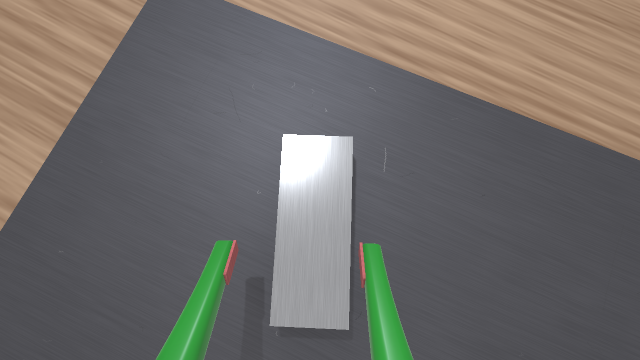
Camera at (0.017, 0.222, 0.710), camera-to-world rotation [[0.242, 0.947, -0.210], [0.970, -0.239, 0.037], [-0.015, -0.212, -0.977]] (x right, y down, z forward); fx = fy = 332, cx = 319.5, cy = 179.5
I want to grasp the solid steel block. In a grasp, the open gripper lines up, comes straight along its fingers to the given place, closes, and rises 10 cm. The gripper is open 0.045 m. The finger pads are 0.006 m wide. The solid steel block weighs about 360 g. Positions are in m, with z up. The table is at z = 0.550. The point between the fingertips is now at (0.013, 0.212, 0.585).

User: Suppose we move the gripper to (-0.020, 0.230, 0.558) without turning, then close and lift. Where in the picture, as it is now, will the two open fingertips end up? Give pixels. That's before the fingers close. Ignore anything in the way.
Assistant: (275, 168) and (371, 169)

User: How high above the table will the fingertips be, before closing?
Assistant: 0.008 m

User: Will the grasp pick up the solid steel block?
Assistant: Yes
